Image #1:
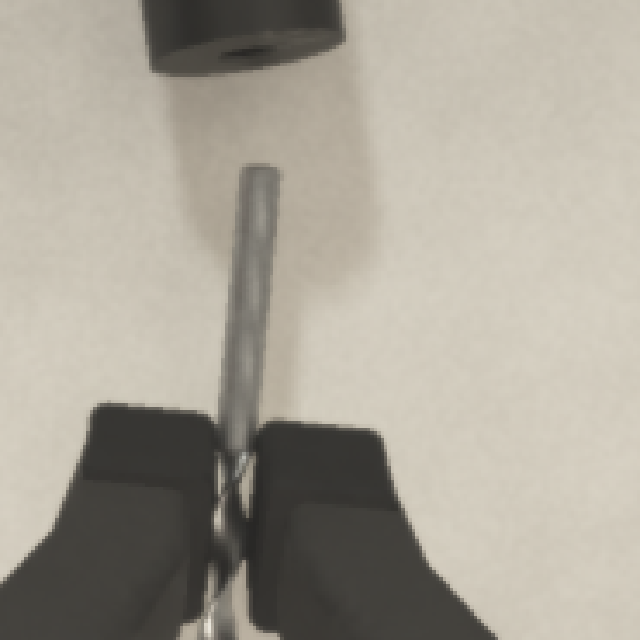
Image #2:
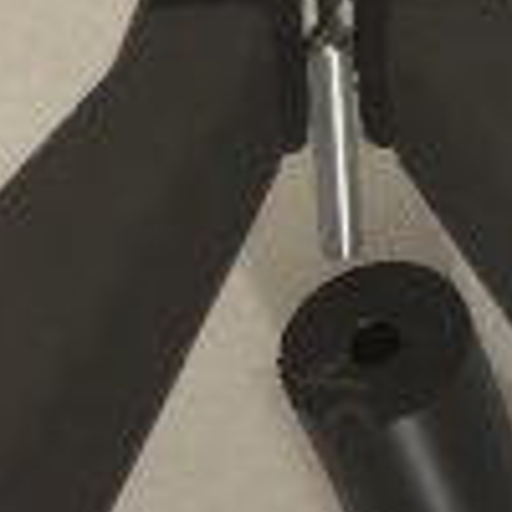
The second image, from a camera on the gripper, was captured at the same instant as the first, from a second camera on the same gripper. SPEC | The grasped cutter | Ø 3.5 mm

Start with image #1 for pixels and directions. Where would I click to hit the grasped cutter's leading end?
[261, 167]
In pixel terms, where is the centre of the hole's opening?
[247, 53]
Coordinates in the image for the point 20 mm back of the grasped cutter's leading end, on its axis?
[238, 409]
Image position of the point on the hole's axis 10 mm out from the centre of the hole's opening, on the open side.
[265, 174]
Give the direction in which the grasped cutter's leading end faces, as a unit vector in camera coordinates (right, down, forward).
[0.10, -0.99, 0.09]
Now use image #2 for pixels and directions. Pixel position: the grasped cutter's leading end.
[341, 247]
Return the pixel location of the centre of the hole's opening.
[373, 341]
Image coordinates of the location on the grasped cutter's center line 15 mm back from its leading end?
[333, 116]
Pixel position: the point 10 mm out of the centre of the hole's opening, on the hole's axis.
[339, 264]
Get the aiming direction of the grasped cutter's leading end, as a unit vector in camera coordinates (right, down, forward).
[0.04, 0.79, 0.61]
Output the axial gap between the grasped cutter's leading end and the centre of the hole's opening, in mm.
9.1
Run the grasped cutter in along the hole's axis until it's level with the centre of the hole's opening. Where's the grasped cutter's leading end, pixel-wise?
[371, 318]
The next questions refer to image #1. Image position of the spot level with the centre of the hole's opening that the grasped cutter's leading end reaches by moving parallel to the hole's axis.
[245, 59]
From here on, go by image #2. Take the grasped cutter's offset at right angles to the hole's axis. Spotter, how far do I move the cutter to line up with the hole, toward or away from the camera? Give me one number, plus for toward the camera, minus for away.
+2.3 mm
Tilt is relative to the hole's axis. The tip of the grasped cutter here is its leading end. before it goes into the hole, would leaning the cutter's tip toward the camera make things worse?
no
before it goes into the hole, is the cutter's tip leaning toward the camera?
no
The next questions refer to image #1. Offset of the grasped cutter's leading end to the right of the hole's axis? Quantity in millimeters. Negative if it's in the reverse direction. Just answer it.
-0.2
